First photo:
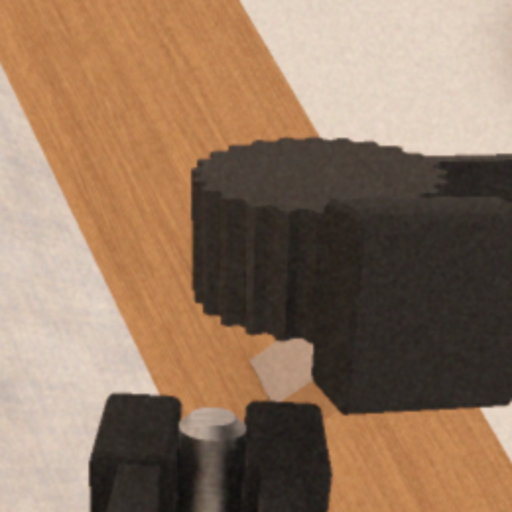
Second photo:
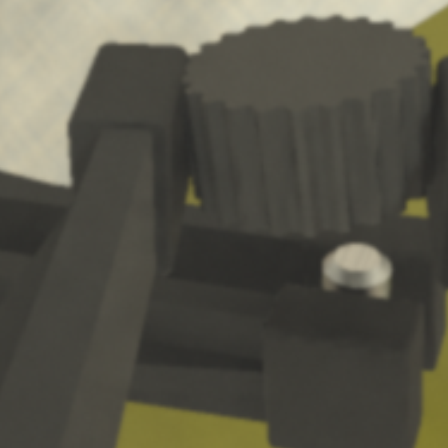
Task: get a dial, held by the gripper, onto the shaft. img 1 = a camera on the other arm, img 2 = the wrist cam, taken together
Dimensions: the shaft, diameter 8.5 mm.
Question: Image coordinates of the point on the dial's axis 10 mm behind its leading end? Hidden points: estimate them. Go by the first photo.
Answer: (315, 206)
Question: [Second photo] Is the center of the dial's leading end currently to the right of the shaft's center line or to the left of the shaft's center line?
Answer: left
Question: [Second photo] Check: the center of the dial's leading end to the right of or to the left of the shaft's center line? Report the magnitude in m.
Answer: left, 0.0054 m
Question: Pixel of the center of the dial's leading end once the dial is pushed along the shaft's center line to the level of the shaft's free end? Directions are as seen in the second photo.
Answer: (311, 302)
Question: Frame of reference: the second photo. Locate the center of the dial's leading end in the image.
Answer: (314, 174)
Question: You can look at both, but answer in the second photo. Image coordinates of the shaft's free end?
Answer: (357, 257)
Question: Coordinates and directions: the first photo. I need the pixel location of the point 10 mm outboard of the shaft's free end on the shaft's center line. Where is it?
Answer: (217, 340)
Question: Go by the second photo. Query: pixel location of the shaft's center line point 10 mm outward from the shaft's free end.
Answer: (360, 189)
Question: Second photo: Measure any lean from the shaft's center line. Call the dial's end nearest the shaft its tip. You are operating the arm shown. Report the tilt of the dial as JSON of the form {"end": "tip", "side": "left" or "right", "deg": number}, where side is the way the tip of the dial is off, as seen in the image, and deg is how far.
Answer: {"end": "tip", "side": "right", "deg": 6.7}
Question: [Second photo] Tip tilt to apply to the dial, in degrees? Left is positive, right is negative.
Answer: +6.7°
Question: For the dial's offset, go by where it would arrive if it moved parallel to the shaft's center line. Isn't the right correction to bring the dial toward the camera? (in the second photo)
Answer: No
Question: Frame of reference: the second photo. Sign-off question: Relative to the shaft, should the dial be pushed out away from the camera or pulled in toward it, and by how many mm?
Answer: Out away from the camera, 9.5 mm
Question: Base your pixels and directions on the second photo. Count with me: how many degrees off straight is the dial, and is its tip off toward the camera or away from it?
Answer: 4.4 degrees, toward the camera.
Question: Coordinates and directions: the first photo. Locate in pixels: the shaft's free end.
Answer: (213, 416)
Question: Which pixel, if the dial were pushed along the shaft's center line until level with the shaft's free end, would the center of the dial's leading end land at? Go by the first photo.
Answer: (298, 431)
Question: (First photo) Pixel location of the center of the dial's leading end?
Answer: (311, 290)
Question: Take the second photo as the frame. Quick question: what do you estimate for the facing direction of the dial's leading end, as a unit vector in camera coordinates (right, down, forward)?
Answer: [0.10, 0.92, 0.37]
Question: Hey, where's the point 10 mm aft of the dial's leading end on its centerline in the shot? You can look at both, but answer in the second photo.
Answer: (306, 92)
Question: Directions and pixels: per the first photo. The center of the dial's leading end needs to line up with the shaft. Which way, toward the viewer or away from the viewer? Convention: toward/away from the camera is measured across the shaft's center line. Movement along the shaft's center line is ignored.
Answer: away
